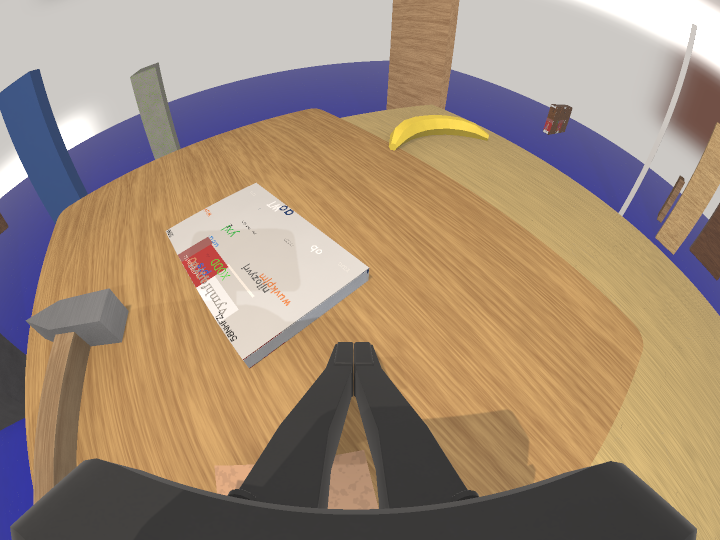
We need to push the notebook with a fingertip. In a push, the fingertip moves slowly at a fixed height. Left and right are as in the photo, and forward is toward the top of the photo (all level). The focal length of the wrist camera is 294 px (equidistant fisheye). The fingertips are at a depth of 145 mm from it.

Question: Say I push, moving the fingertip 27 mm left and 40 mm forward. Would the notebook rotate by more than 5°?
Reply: No.

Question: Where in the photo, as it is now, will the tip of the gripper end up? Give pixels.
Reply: (309, 294)
